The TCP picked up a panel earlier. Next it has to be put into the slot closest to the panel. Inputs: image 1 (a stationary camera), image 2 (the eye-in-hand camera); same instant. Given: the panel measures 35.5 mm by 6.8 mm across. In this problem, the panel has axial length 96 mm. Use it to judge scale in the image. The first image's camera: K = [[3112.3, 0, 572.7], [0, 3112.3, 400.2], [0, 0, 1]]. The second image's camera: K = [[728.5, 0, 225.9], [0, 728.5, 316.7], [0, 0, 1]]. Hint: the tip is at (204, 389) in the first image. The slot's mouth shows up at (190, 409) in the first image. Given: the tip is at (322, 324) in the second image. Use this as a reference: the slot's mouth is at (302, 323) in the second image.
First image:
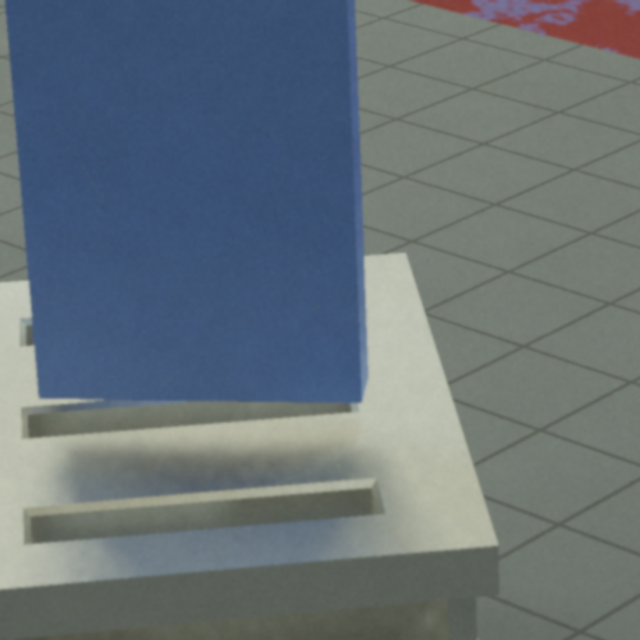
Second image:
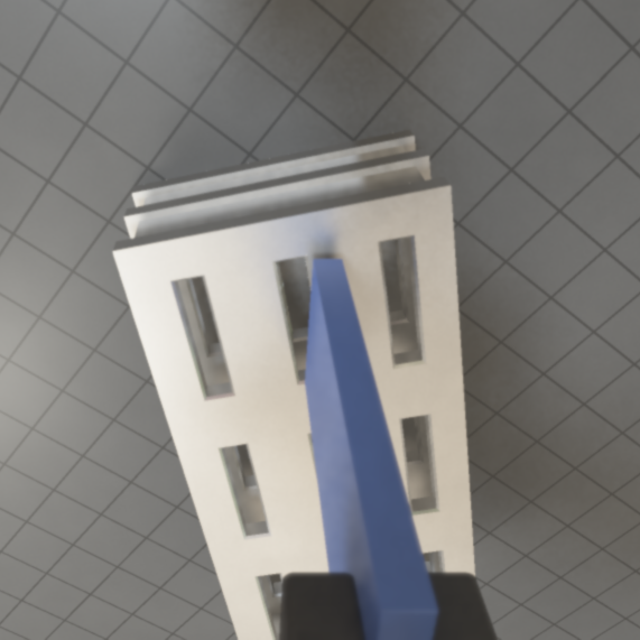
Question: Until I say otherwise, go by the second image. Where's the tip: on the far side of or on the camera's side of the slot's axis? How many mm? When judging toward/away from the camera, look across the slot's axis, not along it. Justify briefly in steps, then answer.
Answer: The second image: tip at (322, 324), slot at (302, 323)
The first image: tip at (204, 389), slot at (190, 409)
Let g be the gap along the axis, d the offset away from the second image's camera, and s the offset to the right in the second image
s ≈ 4.9 mm
In the second image it looks 0.9 mm out along the axis: 0.52 g + 0.85 d - 0.02 s = 0.9
In the first image it looks 2.1 mm out along the axis: 0.91 g - 0.01 d - 0.42 s = 2.1
Solving: g = 4.6 mm, d = -1.6 mm
Answer: Camera's side, 1.6 mm

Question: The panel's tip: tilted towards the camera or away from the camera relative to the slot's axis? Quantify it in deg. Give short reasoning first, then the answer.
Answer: If it were straight, the panel would be seen about 32° from end-on
It's seen about 31° from end-on
Its back end leans 32 - 31 = 1° towards the camera, so its tip points away from the camera
Answer: Away, 1°

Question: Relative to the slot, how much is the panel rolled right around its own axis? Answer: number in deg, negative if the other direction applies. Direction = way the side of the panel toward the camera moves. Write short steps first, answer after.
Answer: Across its tip, its midline runs from (308, 324) to (336, 324)
Matched to the slot, that would run from (308, 326) to (336, 321)
So it's rolled about 12° right
Answer: 12

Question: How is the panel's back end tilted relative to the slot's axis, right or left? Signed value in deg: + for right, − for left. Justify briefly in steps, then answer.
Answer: Tip at (322, 324)
50 mm back along its center line: (348, 461)
If it were straight, that would be at (351, 462)
The difference has a component of 2.7 px left
At about 5.42 px/mm, that's 2.7 / 5.42 = 0.5 mm
Its back end leans asin(0.5 / 50) = 1° that way, so its tip points right
Answer: -1
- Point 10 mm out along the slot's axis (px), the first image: (184, 327)
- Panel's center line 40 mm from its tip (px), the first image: (183, 40)
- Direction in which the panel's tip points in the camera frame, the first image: [0.01, 0.91, 0.41]
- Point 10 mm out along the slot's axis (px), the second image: (305, 345)
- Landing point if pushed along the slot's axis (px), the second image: (320, 314)
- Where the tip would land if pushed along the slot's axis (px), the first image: (207, 426)
